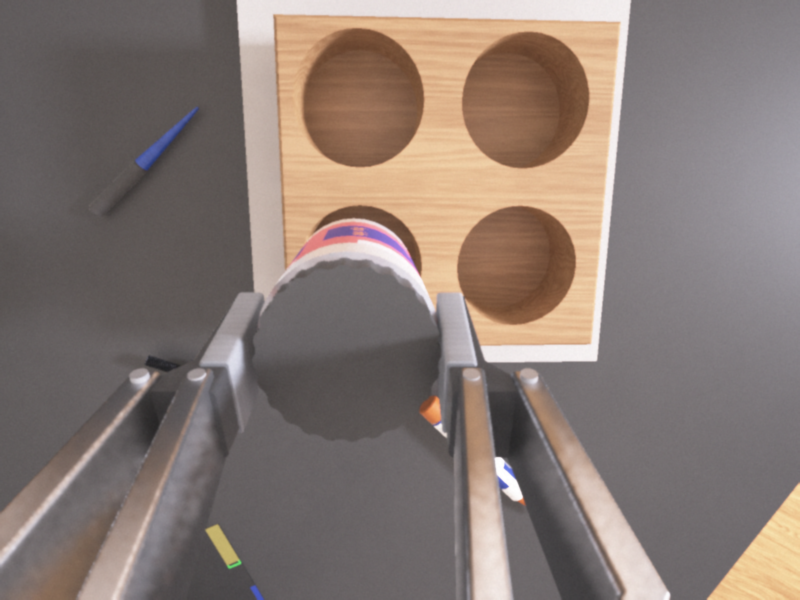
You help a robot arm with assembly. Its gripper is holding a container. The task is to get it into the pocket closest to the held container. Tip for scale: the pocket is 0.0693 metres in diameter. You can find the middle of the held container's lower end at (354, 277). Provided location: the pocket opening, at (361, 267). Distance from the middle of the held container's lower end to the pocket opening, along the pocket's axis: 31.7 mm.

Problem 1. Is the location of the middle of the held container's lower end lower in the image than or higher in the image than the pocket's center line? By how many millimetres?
lower, 0.1 mm

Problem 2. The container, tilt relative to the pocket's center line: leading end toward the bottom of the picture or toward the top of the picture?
up

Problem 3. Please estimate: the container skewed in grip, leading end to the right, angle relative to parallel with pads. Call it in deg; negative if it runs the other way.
-4

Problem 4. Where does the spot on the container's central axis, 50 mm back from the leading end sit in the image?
(352, 303)

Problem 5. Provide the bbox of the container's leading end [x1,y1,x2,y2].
[299, 222, 408, 329]

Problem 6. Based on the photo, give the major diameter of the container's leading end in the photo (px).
110 px

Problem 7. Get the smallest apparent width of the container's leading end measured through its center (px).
106 px

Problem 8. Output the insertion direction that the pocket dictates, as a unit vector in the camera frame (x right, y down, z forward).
[-0.05, -0.22, 0.97]

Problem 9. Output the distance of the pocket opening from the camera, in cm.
29.3 cm

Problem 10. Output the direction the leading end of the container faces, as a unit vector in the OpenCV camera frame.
[-0.07, -0.26, 0.96]

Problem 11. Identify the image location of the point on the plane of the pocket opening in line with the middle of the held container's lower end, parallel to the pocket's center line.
(356, 267)

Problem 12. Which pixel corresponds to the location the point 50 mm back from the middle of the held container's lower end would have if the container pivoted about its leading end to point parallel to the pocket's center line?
(350, 298)
